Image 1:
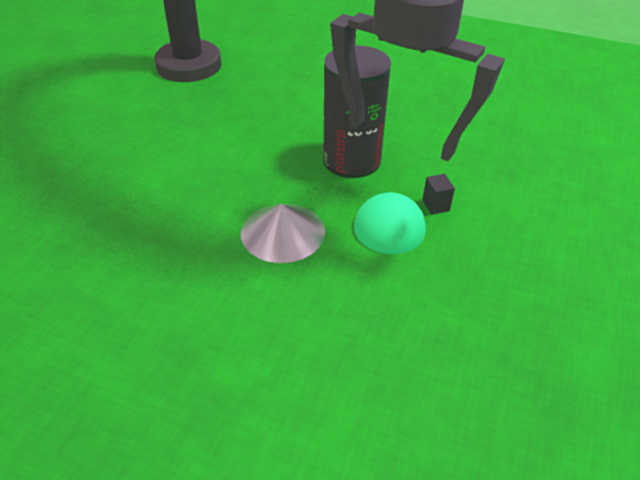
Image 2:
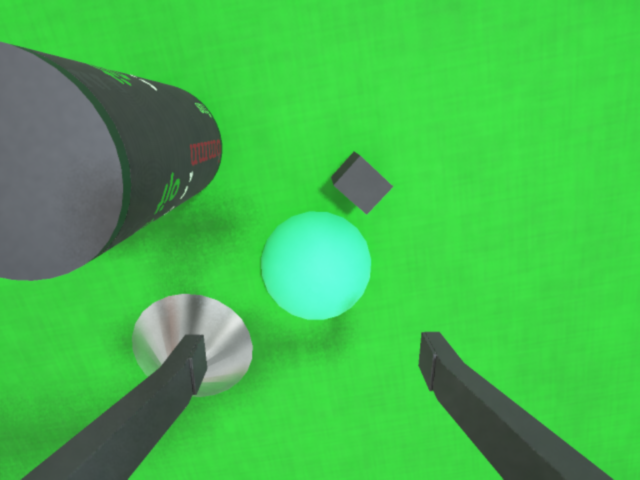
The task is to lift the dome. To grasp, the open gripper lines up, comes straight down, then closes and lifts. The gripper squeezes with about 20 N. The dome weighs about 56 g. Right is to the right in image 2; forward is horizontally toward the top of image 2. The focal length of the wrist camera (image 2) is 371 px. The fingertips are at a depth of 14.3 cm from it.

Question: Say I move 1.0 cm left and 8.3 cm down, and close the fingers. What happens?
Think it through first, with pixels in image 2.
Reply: Open fingertips: (227, 269) and (365, 268)
Their height above the table: 2.1 cm
Way in: clear.
The fingers overlap it by 1.4 cm from their tips.
They meet a corner or a slope.
That's too steep for friction to hold.
Answer: It slips out of the fingers as they lift.

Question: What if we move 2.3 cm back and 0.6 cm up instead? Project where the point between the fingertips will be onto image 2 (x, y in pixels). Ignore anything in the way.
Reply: (313, 410)

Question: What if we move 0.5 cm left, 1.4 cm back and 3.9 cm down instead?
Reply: (303, 329)

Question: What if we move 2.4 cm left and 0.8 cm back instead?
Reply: (250, 369)

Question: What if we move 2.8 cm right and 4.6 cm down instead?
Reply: (367, 296)
